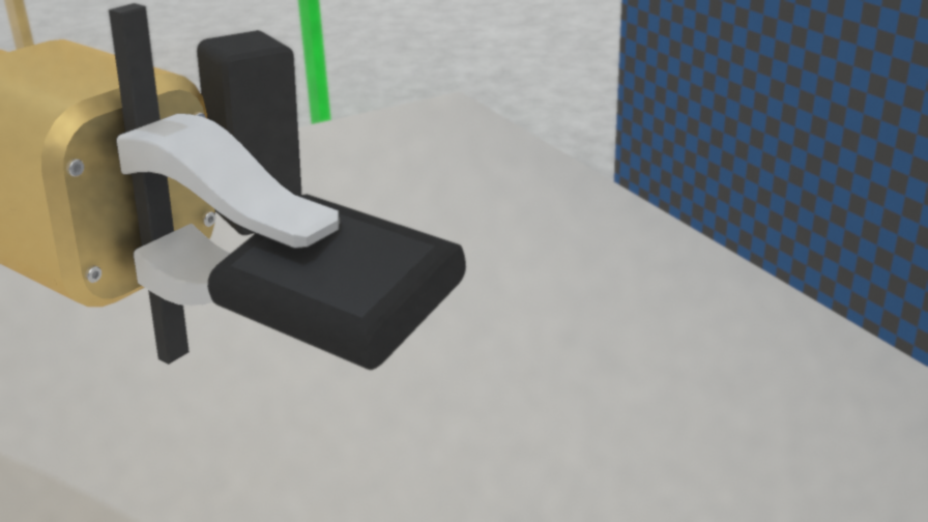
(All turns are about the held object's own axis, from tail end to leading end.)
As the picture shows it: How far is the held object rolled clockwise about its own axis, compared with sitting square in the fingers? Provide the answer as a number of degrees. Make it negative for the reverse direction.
-13
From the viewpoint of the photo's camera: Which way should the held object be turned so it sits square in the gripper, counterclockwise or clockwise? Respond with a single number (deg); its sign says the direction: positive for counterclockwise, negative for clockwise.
-13
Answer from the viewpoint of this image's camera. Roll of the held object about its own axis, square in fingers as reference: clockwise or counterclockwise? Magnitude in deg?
counterclockwise, 13 deg
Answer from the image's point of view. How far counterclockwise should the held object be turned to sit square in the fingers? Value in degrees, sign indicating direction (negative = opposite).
-13
